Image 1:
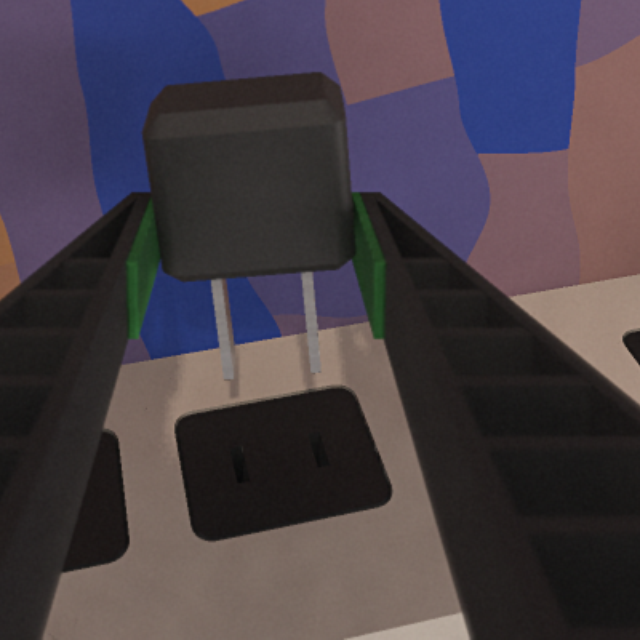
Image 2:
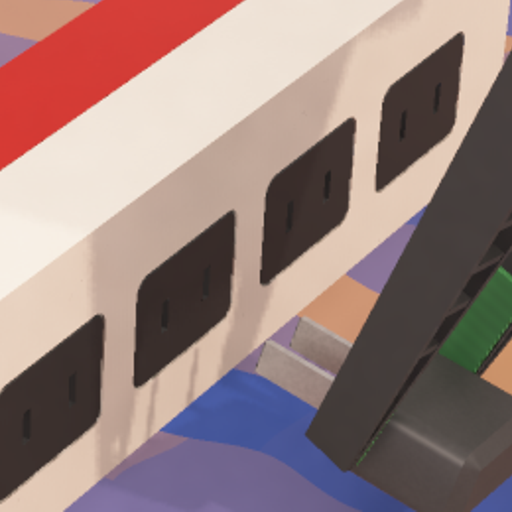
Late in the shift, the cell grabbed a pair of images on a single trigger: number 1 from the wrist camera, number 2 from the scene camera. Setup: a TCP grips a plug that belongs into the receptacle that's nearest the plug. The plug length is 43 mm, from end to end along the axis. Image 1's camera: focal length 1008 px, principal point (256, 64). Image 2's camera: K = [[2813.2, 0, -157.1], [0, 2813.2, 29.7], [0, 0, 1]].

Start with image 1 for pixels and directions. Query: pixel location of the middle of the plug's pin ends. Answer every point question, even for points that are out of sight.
(272, 364)
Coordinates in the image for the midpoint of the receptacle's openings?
(279, 456)
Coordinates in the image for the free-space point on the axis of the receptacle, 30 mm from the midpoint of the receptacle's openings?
(274, 311)
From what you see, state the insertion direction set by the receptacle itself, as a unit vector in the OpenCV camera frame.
[0.03, 0.88, 0.48]
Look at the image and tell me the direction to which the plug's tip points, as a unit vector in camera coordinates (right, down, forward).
[0.10, 0.94, 0.33]
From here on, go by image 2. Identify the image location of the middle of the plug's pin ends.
(278, 342)
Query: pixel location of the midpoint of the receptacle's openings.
(185, 299)
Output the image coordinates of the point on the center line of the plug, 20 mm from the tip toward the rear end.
(377, 400)
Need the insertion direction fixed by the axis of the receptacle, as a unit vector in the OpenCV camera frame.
[-0.76, -0.32, 0.57]
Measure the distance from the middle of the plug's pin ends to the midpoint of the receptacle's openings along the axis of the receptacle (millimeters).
19.2
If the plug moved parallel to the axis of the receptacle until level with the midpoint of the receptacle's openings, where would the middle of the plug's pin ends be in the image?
(187, 300)
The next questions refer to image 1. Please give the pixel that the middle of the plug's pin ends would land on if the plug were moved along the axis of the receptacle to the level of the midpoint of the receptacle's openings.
(275, 454)
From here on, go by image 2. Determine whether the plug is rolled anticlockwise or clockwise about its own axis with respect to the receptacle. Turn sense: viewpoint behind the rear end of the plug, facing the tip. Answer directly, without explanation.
clockwise
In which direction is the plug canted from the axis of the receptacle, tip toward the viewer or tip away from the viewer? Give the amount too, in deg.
8° toward
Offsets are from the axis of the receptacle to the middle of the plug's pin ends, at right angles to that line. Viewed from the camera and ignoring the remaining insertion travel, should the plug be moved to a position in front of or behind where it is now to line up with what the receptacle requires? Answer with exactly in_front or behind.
in_front
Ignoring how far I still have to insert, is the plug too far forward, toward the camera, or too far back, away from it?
It's too far back.
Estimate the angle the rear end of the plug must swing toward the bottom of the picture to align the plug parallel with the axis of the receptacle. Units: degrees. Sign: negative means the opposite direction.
-6
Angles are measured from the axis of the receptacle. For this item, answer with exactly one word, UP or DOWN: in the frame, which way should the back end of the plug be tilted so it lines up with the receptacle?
UP
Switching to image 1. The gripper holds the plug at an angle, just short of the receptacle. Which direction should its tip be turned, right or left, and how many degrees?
Left, 4 degrees
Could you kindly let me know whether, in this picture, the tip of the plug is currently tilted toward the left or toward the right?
The tip is tilted toward the right.
